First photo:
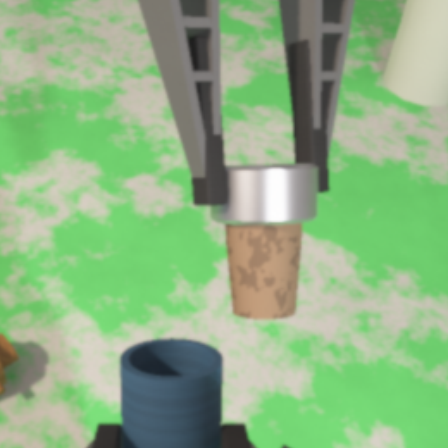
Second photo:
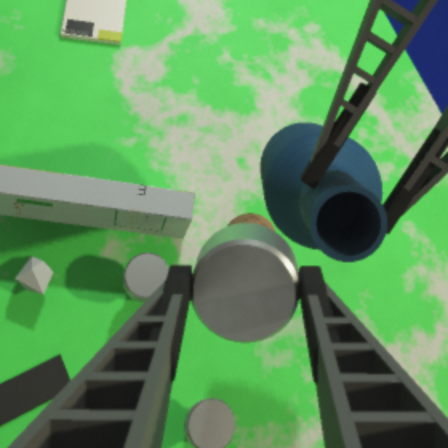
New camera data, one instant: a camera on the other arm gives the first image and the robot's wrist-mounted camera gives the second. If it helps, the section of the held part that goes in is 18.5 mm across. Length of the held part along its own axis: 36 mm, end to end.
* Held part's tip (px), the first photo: [263, 312]
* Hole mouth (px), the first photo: [171, 357]
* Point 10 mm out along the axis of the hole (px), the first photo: [171, 316]
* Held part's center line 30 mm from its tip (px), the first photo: [263, 191]
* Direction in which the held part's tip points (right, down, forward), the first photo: [0.03, 0.99, 0.15]
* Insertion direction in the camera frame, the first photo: [0.00, 0.96, 0.27]
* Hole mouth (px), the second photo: [348, 223]
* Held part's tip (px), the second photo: [250, 238]
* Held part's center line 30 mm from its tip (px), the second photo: [245, 281]
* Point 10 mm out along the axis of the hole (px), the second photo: [354, 231]
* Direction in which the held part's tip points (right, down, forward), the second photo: [0.03, -0.15, 0.99]
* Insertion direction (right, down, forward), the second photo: [-0.01, -0.03, 1.00]
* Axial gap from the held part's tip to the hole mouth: 4.1 mm
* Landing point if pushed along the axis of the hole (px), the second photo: [250, 235]
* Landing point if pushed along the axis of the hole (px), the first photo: [263, 327]
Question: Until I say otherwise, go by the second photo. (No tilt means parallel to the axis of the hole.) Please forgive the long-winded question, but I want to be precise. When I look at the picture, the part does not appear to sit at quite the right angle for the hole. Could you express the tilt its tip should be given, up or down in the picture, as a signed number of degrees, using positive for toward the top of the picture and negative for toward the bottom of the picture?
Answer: -7°
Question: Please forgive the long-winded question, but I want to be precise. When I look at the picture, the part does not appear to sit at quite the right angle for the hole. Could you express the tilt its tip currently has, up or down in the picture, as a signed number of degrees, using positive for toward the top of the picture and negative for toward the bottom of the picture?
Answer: +7°
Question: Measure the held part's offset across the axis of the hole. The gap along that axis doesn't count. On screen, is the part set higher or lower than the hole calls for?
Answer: lower
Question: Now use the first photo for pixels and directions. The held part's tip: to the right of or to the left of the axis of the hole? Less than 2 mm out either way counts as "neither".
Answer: Right
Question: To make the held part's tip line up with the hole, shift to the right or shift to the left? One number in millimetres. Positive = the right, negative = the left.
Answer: -21.6
